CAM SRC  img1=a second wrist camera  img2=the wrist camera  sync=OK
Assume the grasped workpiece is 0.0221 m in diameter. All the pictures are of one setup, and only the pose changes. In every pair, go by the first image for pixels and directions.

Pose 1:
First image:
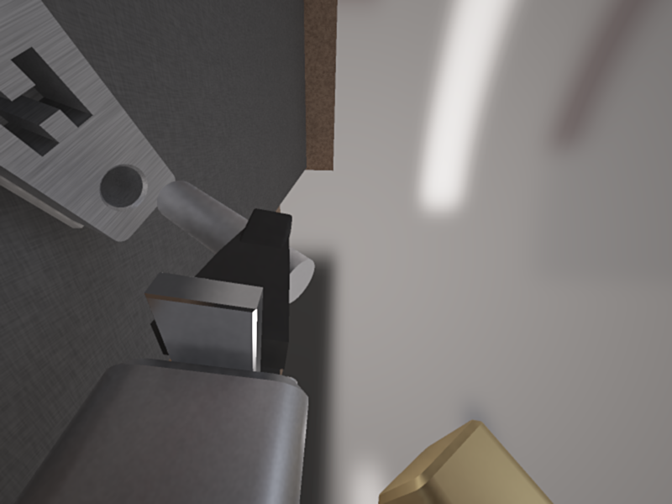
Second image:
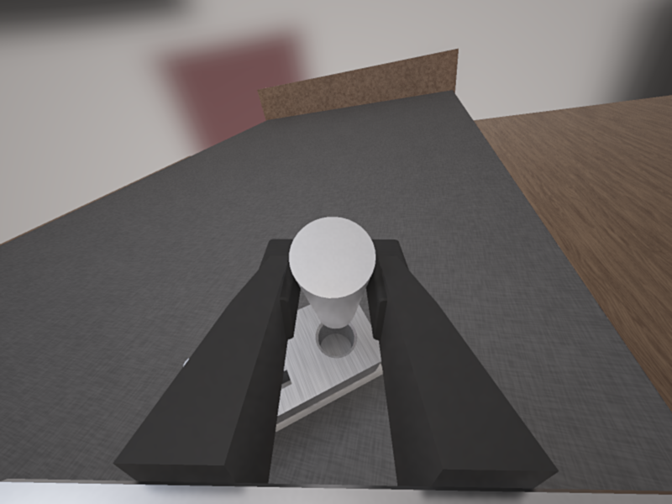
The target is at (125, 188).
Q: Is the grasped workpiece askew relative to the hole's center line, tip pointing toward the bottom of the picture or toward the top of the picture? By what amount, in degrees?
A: up, 9 deg
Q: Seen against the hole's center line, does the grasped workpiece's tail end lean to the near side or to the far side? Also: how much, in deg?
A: near side, 11 deg
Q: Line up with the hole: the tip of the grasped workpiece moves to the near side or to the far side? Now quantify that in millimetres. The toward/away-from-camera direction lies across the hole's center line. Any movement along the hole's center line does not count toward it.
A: near side, 4.5 mm
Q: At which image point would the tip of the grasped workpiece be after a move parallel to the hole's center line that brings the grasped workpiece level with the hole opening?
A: (136, 182)
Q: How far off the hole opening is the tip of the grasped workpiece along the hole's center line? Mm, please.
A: 28.8 mm

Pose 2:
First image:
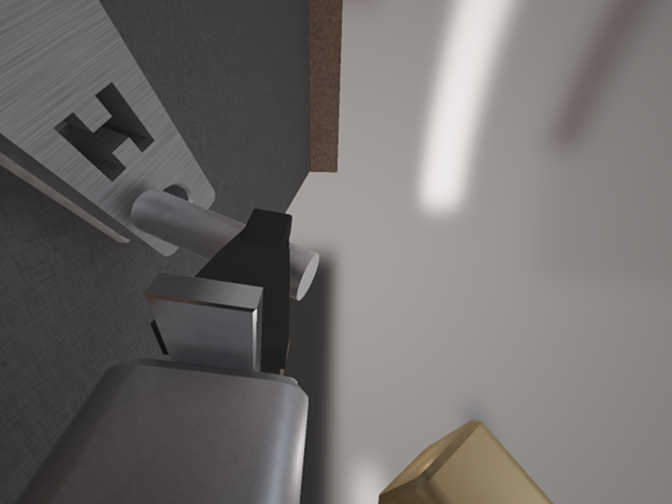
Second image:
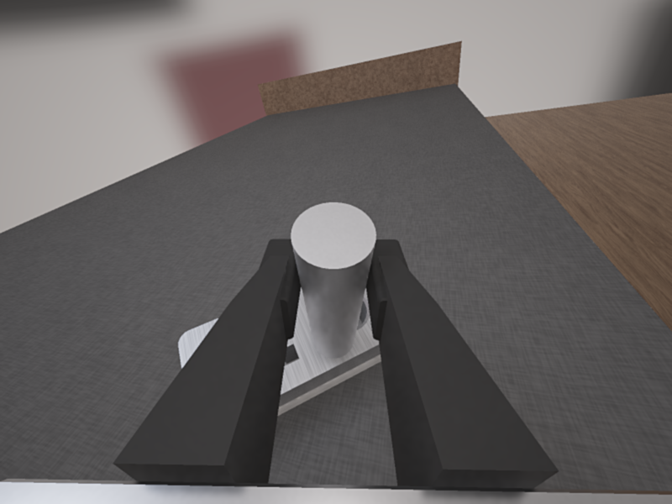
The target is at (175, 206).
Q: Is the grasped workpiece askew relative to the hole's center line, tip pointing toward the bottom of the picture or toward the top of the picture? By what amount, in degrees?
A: 0 deg
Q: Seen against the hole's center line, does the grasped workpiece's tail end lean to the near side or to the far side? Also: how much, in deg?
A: 0 deg
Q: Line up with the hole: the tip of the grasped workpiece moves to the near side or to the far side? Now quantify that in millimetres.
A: far side, 17.8 mm
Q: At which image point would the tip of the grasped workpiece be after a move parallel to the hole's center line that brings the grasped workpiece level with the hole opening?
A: (144, 207)
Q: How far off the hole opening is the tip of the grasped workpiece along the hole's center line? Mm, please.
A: 5.2 mm

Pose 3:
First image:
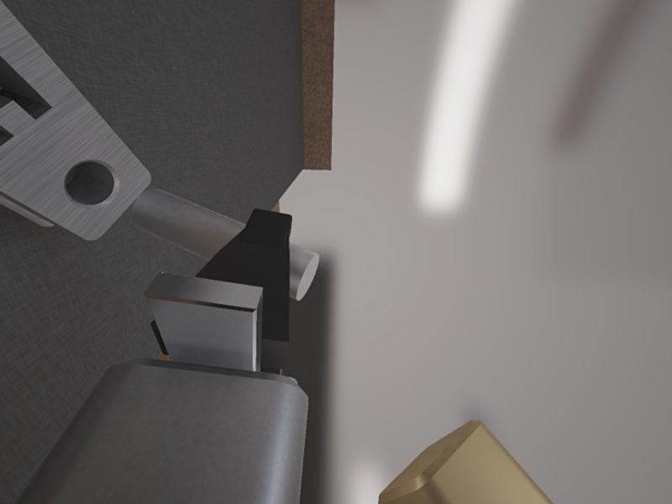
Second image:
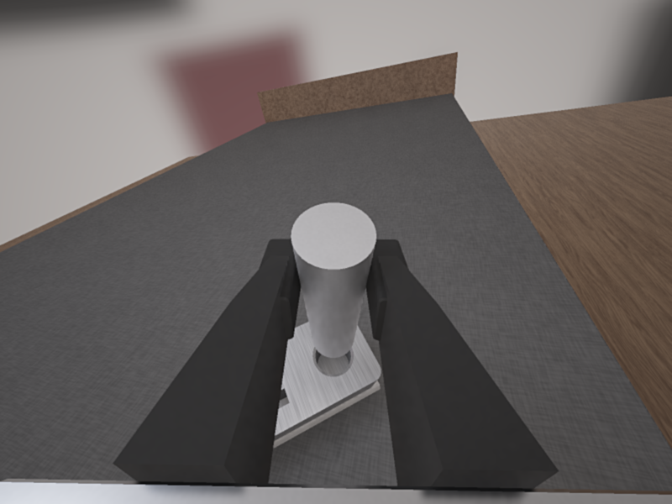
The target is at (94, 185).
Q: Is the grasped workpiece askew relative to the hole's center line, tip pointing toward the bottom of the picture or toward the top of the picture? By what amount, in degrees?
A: 0 deg
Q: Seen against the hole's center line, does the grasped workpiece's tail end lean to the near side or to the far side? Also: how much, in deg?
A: 0 deg
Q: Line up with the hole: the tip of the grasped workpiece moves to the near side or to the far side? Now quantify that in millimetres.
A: 0.0 mm
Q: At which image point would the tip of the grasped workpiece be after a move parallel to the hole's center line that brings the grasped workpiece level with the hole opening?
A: (94, 185)
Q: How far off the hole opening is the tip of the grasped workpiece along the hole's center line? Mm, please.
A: 38.4 mm

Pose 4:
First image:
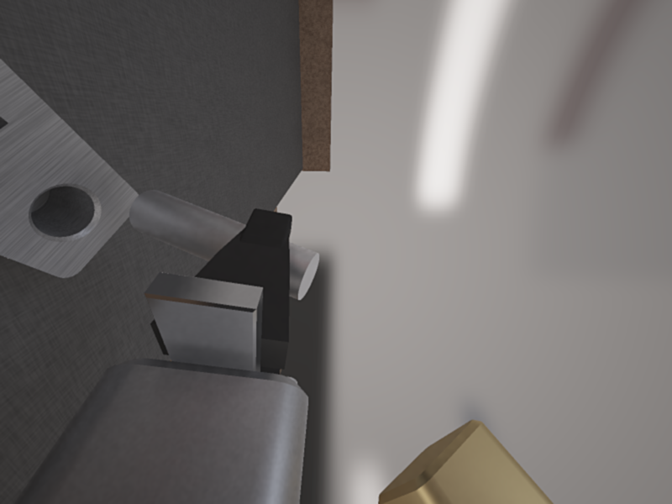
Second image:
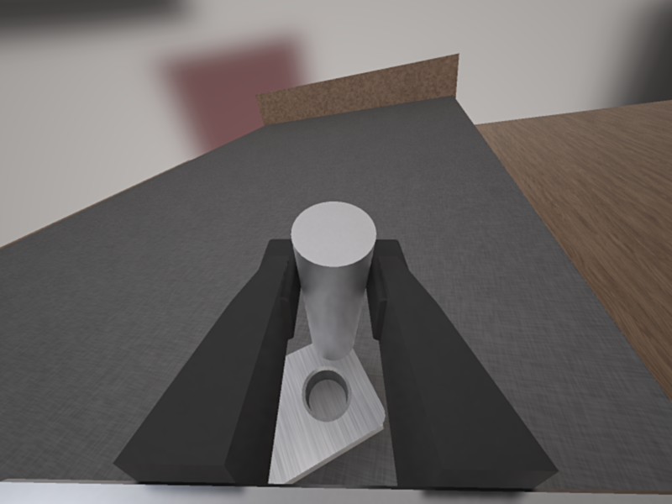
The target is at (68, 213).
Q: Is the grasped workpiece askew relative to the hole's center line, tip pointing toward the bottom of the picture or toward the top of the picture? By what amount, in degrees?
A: 0 deg
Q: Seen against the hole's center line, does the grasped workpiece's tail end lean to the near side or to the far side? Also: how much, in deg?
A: 0 deg
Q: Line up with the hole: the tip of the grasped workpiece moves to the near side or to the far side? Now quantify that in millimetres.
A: near side, 16.9 mm
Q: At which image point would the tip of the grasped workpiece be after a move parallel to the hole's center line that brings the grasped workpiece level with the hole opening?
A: (120, 199)
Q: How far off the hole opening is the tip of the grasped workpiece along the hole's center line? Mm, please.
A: 18.6 mm

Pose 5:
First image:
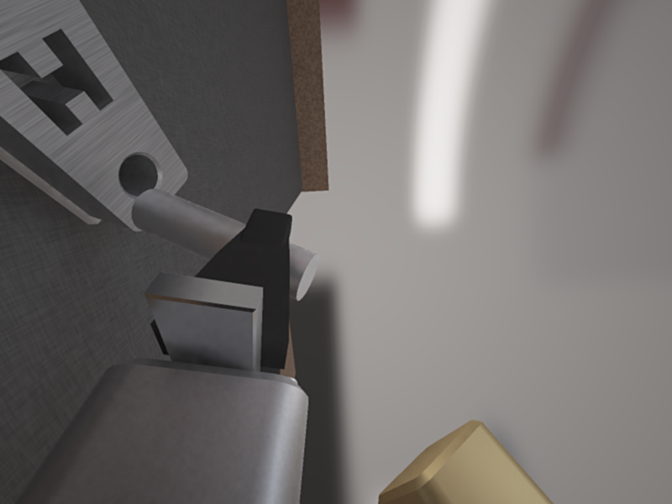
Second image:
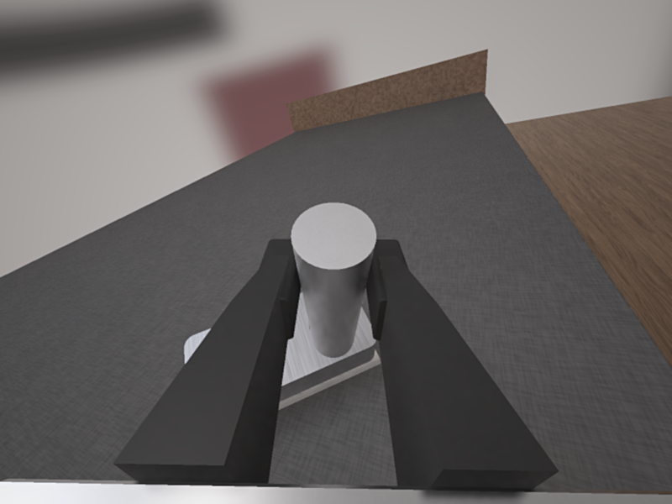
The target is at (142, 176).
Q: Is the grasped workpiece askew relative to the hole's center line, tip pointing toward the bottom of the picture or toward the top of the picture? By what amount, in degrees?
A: up, 5 deg
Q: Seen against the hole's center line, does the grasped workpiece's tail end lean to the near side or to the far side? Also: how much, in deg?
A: far side, 1 deg
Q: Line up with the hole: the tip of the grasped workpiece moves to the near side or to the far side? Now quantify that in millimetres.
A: far side, 11.4 mm
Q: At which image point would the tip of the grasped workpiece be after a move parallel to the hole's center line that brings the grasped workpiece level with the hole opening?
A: (114, 198)
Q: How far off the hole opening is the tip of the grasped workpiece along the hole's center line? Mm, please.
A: 24.3 mm

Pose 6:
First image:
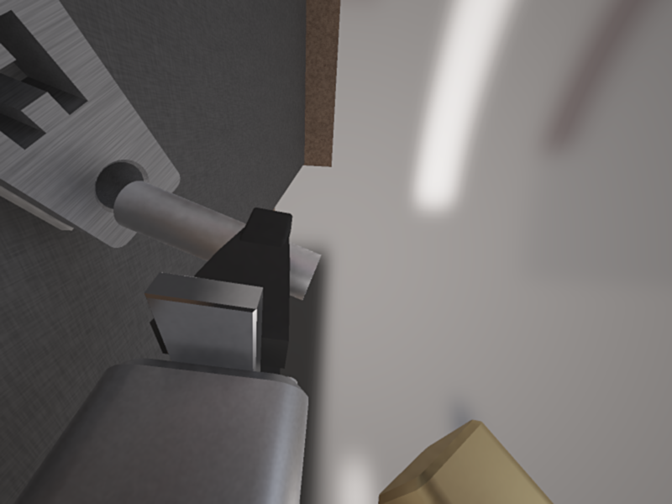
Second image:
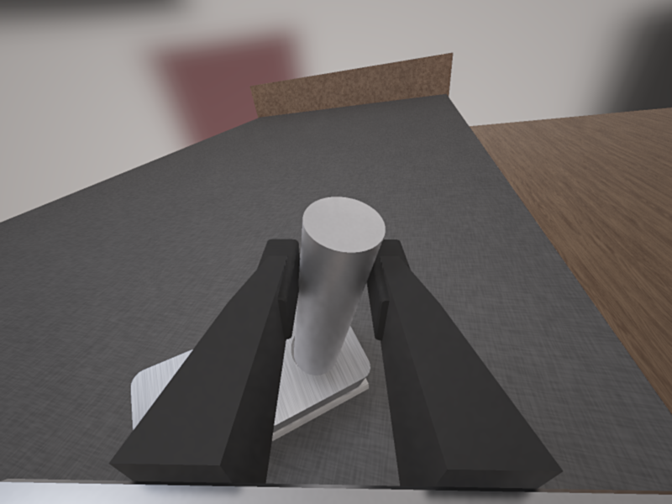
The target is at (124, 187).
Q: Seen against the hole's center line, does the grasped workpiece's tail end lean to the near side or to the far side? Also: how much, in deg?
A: far side, 9 deg
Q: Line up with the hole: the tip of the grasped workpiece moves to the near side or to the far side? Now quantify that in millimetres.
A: far side, 3.3 mm
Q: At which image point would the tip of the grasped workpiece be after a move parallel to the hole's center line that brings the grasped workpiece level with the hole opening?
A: (112, 194)
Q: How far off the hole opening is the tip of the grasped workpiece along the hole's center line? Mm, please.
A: 12.5 mm
